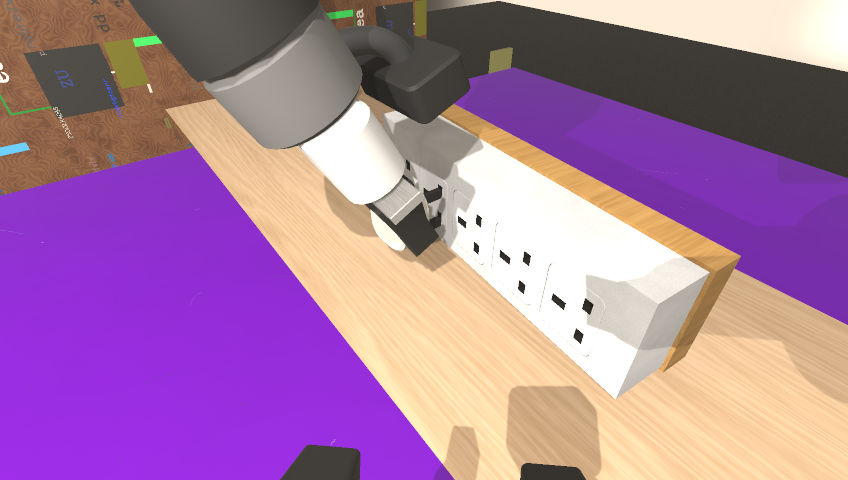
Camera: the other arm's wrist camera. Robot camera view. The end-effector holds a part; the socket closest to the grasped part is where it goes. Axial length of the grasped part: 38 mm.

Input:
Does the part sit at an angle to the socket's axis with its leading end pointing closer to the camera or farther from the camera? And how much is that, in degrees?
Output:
farther, 5°
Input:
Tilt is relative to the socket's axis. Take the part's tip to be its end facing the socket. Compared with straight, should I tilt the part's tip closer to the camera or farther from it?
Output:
Closer to the camera.
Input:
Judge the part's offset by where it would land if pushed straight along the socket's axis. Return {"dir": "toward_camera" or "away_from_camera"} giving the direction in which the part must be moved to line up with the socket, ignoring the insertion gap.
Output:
{"dir": "away_from_camera"}
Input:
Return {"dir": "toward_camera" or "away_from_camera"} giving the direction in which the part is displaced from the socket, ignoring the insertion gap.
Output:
{"dir": "toward_camera"}
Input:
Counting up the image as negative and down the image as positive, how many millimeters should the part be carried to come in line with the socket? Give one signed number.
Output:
-2 mm
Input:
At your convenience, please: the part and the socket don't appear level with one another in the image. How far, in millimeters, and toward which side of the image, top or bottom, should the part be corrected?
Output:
Toward the top, 2 mm
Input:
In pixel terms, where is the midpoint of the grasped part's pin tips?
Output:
x=430, y=201
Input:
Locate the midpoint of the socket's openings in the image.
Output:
x=432, y=197
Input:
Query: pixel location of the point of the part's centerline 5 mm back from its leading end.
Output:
x=425, y=203
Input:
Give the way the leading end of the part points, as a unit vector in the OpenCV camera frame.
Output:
[0.78, -0.37, 0.50]
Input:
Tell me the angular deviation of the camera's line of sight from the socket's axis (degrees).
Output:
62°
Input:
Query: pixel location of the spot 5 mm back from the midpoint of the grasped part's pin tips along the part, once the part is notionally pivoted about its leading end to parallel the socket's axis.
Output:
x=424, y=203
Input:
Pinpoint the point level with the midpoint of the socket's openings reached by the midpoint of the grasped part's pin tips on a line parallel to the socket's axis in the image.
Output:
x=441, y=198
